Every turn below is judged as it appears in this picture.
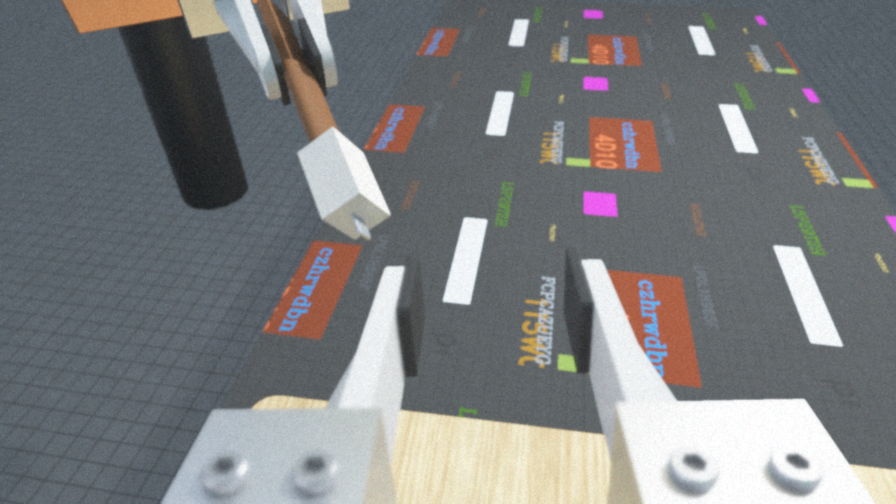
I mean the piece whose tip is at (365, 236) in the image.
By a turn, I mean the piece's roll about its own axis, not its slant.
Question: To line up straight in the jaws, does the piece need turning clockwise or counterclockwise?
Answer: Clockwise
